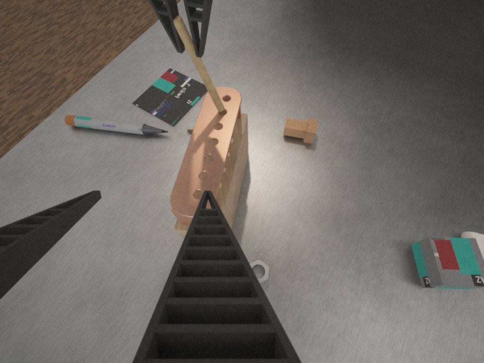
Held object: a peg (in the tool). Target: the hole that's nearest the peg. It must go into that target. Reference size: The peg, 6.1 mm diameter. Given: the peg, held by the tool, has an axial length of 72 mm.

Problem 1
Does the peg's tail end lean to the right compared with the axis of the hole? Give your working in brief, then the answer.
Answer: Tip at (221, 109)
50 mm back along its center line: (193, 52)
If it were straight, that would be at (213, 55)
The difference has a component of 19.7 px to the left
At about 1.55 px/mm, that's 19.7 / 1.55 = 12.7 mm
Its tail end leans asin(12.7 / 50) = 15° that way, so its tip points to the right
=> No
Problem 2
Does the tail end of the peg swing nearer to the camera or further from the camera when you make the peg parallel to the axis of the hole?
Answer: Nearer
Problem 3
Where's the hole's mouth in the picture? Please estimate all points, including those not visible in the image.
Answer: (222, 111)
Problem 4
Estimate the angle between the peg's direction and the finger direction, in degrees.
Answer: 18°
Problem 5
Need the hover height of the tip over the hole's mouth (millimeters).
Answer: 2.4 mm
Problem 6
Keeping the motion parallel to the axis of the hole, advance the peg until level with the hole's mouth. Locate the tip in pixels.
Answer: (221, 111)
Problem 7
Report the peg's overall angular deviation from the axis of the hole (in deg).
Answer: 18°
